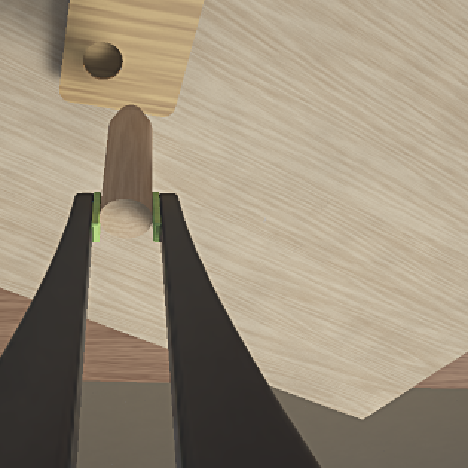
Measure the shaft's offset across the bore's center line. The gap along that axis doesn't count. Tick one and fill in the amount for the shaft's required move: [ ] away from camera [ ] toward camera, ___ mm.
Toward camera, 11 mm
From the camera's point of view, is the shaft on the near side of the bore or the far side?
The far side.
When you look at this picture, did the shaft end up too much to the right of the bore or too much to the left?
right
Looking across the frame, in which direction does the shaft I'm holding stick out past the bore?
To the right.
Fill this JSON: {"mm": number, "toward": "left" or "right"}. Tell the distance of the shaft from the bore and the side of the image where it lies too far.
{"mm": 12, "toward": "right"}
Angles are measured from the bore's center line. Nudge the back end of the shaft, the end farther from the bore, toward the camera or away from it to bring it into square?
Toward the camera
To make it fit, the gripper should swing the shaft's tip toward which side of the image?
Left
